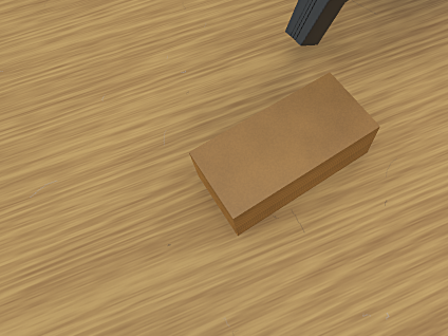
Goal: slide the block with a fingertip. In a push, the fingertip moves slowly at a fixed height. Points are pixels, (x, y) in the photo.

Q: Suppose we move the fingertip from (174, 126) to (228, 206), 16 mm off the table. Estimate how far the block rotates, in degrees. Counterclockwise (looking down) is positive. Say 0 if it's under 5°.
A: 39
